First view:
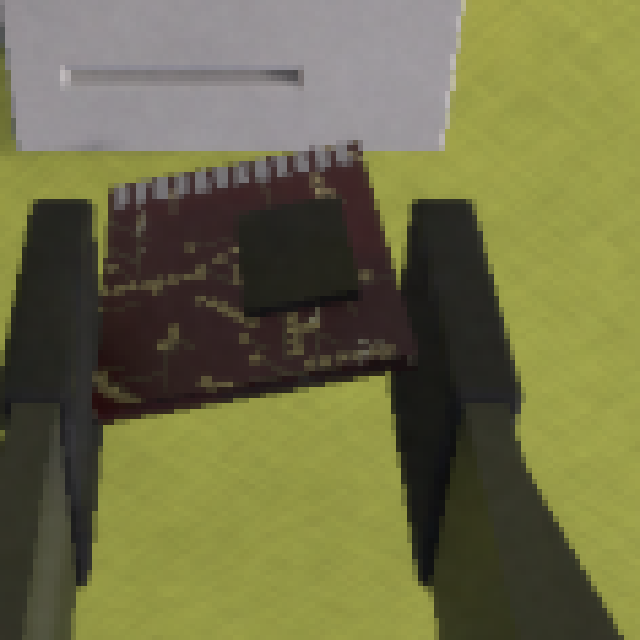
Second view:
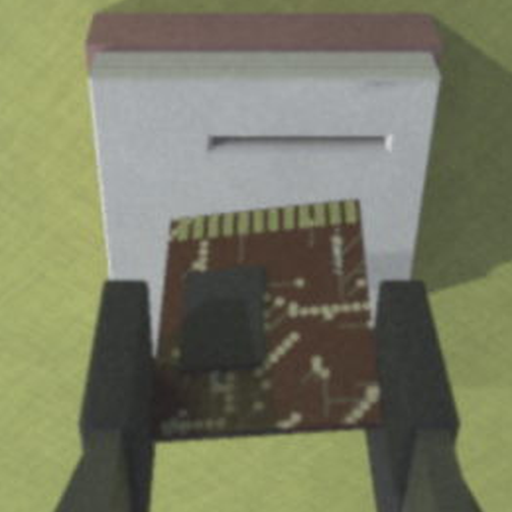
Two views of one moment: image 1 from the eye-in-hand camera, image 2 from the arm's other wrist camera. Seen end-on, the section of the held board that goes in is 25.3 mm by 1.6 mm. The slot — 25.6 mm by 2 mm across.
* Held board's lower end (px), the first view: (235, 168)
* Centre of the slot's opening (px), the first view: (182, 79)
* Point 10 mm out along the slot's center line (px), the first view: (180, 139)
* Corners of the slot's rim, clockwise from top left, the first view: (65, 72), (298, 72), (298, 86), (66, 86)
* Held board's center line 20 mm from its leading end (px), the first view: (247, 300)
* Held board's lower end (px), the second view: (264, 211)
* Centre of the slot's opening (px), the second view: (299, 143)
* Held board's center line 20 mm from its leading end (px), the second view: (263, 345)
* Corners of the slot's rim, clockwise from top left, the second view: (212, 138), (387, 138), (386, 149), (212, 149)
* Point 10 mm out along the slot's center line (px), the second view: (304, 186)
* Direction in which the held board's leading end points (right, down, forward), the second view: [0.03, -0.67, 0.74]
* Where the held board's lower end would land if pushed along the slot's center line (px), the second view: (261, 145)
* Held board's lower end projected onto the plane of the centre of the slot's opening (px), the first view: (233, 76)
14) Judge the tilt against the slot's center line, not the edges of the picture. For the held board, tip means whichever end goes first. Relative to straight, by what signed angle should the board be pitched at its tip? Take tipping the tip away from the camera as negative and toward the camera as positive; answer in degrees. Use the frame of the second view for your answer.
-10°
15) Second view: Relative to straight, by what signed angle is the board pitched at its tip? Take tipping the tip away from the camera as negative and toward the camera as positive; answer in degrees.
+10°
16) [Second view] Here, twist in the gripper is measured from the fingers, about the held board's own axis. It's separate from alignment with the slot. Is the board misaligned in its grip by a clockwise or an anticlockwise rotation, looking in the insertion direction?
Anticlockwise
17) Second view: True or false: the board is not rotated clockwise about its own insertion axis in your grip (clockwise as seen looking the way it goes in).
True
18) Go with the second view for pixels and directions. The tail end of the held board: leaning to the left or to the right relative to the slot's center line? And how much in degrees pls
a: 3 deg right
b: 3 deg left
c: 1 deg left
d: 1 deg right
b
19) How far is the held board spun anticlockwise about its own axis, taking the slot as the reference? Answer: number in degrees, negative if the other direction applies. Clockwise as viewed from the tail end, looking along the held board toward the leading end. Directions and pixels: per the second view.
11
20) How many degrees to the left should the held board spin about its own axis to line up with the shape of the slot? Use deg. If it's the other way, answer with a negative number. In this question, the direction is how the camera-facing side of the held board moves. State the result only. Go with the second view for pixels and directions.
-11
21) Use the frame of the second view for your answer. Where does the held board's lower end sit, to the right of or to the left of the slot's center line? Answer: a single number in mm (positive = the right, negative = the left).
-5.6
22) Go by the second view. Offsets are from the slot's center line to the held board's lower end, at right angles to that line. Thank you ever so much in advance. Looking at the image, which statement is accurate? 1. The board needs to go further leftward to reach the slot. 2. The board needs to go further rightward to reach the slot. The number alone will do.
2
